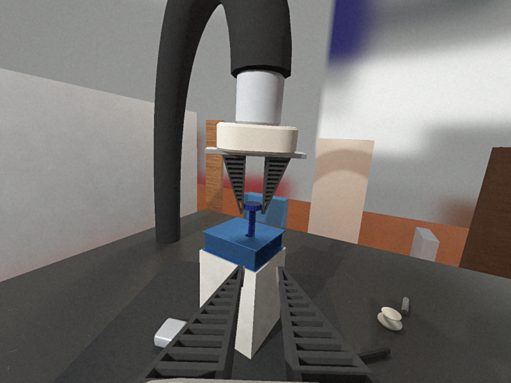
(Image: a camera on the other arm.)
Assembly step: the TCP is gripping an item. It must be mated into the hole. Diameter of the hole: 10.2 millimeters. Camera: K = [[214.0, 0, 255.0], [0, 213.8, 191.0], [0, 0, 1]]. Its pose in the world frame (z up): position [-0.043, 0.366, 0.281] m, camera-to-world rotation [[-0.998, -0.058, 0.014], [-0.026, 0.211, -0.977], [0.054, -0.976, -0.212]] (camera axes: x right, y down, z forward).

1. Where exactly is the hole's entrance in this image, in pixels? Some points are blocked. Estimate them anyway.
[249, 235]
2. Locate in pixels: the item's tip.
[251, 235]
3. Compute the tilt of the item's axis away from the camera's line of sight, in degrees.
66 degrees
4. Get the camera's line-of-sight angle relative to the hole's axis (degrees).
66 degrees
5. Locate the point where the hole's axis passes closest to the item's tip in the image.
[249, 235]
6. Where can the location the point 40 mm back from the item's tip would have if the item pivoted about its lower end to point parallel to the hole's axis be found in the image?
[252, 207]
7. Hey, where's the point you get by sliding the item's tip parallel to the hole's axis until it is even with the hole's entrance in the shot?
[251, 235]
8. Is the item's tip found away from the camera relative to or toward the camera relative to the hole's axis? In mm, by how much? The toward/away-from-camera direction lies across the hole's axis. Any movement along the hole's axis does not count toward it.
Hard to tell from this view: probably between 4.0 mm toward and 11.0 mm away. A closer look or another angle would help.
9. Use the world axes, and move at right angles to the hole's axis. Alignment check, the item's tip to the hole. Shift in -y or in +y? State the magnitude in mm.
Unclear from this view: probably between 8.0 mm -y and 7.0 mm +y. I'd look again from closer, or from another side.
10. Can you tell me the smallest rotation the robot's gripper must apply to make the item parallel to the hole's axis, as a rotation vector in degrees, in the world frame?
[0, 0, 0]
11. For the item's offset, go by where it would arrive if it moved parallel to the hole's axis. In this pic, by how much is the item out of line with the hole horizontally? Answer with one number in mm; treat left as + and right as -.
-2.8 mm
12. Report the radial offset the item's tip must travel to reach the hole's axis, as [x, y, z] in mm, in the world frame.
[2.8, 0.5, 0.0]
